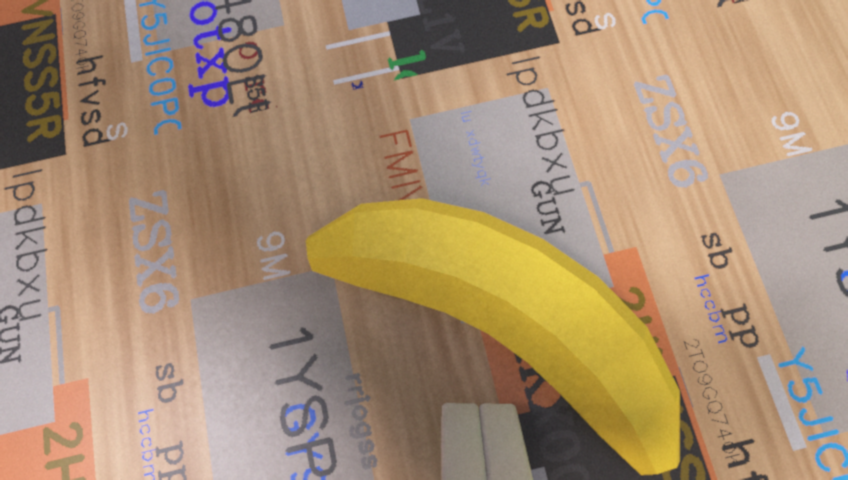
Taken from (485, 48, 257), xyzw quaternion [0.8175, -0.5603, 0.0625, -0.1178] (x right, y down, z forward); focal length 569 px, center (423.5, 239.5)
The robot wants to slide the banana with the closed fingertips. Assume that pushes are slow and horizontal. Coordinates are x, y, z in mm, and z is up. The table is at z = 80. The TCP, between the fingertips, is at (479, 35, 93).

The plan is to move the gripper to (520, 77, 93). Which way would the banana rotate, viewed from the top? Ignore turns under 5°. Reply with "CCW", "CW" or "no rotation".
CW

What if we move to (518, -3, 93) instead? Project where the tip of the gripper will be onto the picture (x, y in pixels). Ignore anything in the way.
(651, 350)

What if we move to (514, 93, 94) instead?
(334, 246)
